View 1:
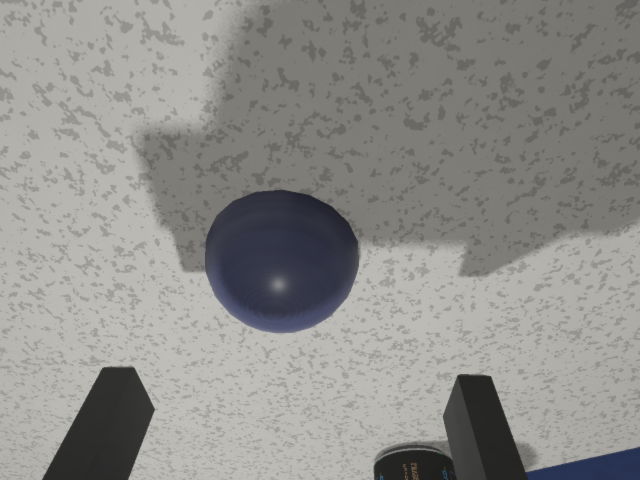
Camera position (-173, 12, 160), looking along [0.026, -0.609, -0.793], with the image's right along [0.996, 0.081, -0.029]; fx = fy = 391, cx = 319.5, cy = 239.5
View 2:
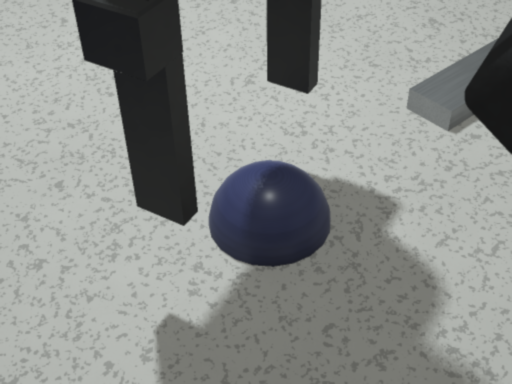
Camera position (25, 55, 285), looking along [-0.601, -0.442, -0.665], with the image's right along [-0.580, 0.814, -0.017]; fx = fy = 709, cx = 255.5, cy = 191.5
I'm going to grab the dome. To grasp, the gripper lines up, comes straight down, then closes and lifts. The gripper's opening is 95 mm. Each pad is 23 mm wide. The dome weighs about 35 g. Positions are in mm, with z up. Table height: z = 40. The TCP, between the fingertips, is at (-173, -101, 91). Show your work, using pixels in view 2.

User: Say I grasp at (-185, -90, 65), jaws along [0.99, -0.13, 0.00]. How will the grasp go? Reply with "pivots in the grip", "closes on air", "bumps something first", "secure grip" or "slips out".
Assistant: Open fingertips: (200, 233) and (334, 135)
Their height above the table: 25 mm
Way in: clear.
The fingers overlap it by 5 mm from their tips.
They meet a corner or a slope.
That's too steep for friction to hold.
Answer: slips out
